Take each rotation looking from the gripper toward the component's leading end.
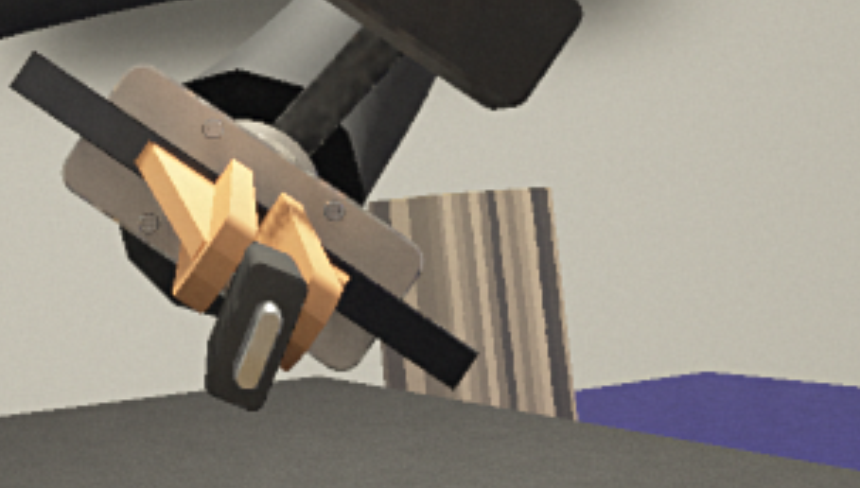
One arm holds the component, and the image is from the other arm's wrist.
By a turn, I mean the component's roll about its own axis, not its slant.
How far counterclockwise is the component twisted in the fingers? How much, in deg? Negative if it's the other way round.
-12.4
